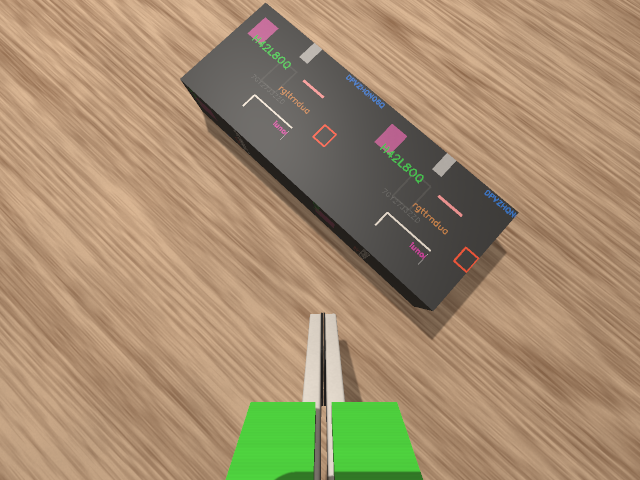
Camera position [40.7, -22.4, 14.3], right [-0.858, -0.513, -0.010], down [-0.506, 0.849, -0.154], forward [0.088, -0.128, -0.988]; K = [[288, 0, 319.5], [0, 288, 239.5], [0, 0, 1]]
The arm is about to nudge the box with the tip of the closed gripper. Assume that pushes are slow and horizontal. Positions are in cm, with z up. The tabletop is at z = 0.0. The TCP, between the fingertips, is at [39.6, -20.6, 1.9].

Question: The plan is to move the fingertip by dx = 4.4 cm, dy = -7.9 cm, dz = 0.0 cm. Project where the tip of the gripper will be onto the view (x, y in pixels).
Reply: [328, 133]

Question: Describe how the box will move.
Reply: It slides along with almost no turn.
